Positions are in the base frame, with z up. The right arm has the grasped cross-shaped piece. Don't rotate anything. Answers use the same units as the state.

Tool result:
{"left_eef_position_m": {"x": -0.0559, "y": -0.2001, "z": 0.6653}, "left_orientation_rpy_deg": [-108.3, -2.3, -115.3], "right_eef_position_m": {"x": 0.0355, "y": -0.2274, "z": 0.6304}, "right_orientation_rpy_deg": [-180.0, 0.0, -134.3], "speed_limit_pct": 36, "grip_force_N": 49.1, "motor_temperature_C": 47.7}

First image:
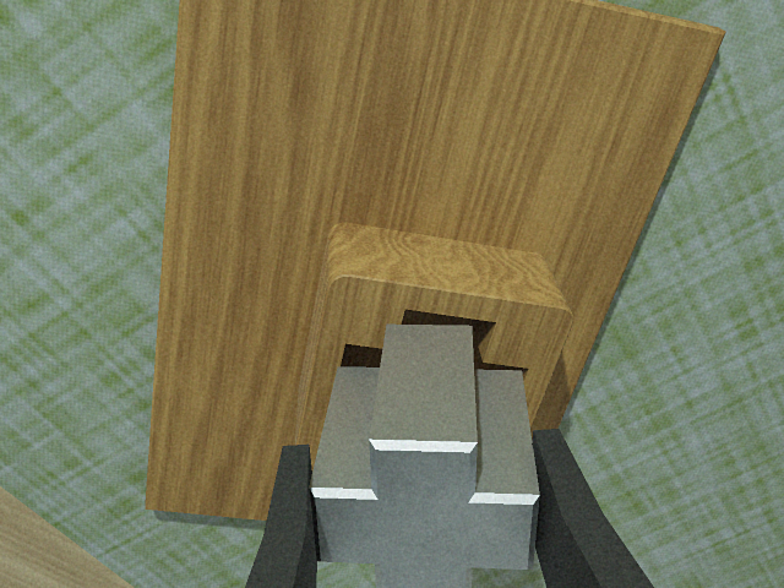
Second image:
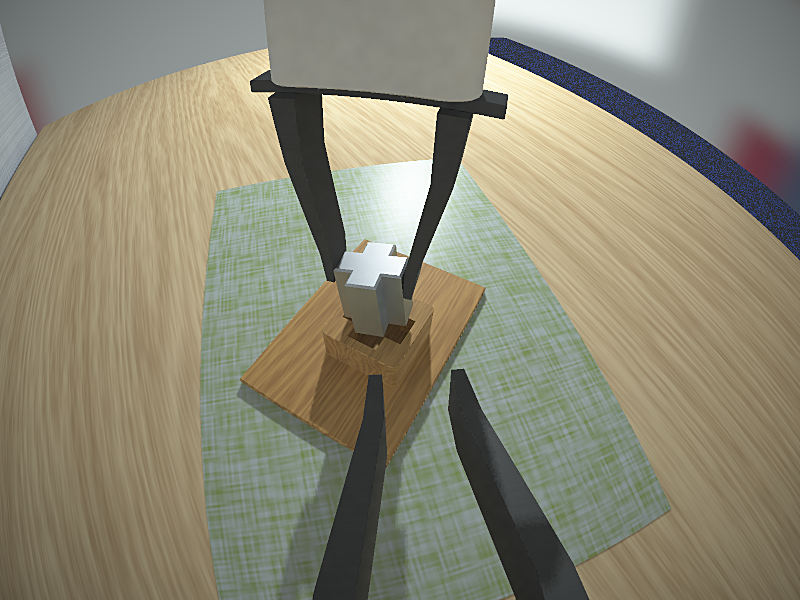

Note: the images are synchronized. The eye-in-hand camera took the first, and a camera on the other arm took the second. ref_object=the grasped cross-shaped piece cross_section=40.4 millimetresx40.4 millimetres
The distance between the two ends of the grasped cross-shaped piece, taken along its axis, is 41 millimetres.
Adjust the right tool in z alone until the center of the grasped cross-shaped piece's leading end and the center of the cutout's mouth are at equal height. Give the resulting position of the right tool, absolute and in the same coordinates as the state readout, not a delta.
{"x": 0.0355, "y": -0.2274, "z": 0.6257}
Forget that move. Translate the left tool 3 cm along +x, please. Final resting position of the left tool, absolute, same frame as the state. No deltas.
{"x": -0.0259, "y": -0.2001, "z": 0.6653}
